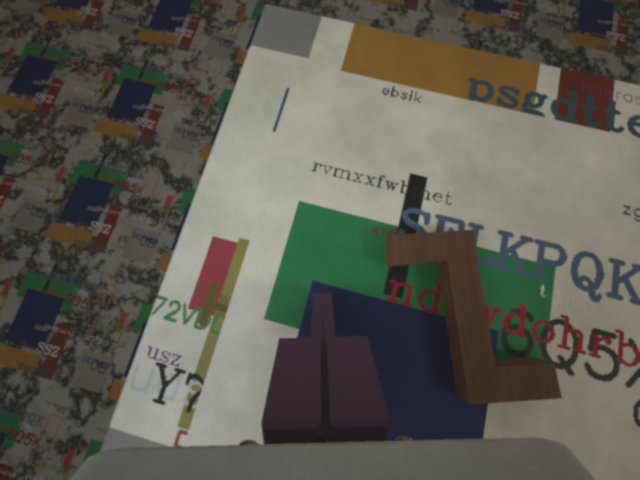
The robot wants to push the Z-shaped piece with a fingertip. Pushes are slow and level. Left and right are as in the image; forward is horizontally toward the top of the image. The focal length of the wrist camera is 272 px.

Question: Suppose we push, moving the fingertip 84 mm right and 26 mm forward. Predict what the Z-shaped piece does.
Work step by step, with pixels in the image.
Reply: The push goes from (322, 313) to (484, 261).
In the image, it goes mostly right.
The center of mass is at (464, 311).
The push's line passes above the center of mass.
Pushing right, above the center of mass, turns it clockwise.
Answer: It slides, and turns clockwise by about 25° (seen from above).
